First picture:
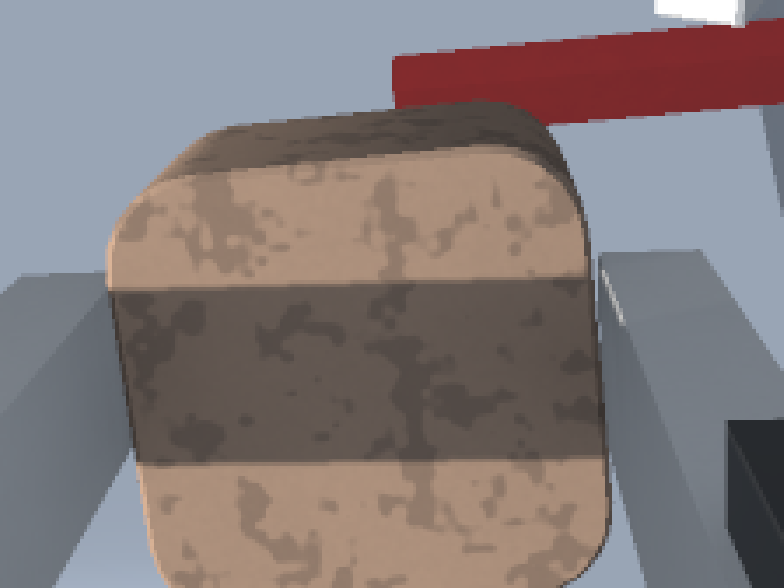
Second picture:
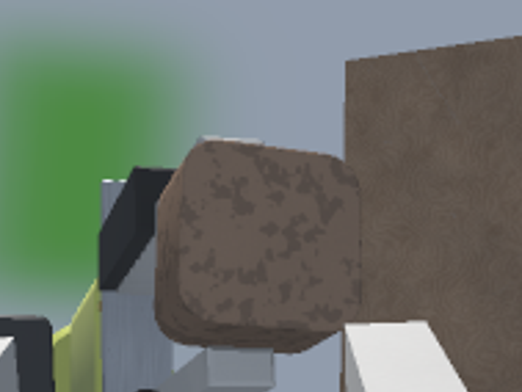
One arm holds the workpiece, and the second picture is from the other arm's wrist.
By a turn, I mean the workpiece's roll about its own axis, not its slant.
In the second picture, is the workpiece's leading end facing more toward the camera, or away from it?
toward

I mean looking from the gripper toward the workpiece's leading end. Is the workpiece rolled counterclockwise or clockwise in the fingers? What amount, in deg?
counterclockwise, 4 degrees
